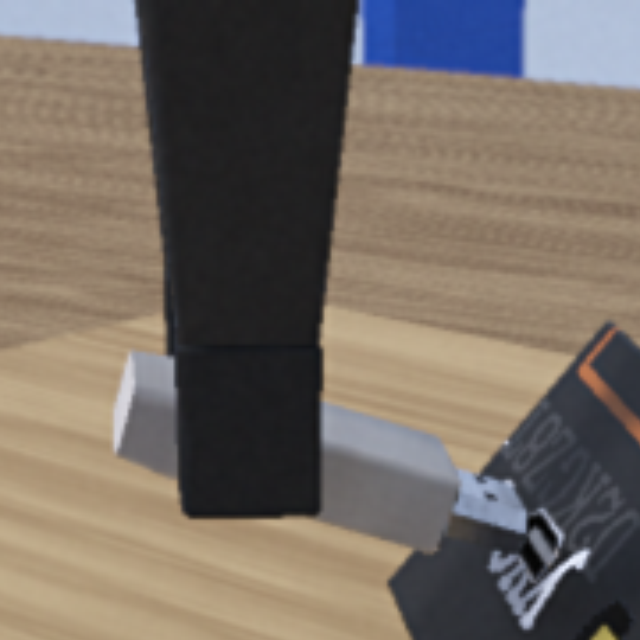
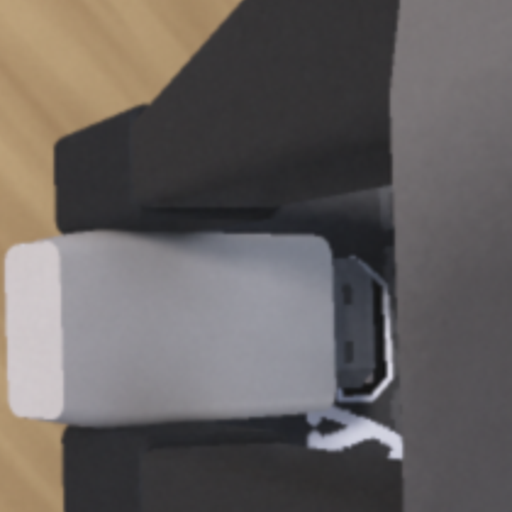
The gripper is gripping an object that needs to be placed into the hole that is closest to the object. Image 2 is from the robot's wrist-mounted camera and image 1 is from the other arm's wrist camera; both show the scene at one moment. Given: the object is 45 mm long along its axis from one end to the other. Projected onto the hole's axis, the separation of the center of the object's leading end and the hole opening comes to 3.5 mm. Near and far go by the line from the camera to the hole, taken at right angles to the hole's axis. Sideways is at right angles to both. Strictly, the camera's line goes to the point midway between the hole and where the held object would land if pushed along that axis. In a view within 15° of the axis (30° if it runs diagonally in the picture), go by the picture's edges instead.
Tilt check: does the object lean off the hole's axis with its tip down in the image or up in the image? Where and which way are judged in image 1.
Up
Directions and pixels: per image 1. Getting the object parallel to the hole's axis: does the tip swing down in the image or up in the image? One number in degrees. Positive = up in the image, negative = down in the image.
-22
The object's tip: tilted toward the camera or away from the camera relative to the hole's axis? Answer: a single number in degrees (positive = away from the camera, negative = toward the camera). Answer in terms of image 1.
-3
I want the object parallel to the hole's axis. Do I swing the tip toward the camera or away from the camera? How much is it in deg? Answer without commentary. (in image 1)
Away, 3°
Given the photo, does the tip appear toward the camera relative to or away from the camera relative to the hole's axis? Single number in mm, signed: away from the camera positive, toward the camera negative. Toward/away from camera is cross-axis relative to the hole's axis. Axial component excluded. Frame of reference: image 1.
1.0
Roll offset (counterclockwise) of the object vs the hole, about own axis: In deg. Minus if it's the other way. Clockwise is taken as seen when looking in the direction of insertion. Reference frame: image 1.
-1
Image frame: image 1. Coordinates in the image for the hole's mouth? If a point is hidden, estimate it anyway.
(536, 542)
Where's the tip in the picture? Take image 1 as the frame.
(514, 517)
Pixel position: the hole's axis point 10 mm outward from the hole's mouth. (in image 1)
(470, 488)
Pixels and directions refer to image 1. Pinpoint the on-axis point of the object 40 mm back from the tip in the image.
(165, 414)
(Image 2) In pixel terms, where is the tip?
(356, 322)
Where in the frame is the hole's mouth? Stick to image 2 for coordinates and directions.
(361, 332)
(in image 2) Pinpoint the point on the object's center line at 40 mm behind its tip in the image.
(72, 329)
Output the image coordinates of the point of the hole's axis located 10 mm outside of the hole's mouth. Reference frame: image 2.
(335, 334)
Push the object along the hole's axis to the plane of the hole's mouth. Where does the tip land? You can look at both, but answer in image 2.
(365, 322)
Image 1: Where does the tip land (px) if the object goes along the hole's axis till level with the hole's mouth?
(536, 536)
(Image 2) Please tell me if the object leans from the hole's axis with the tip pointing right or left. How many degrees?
Right, 22°
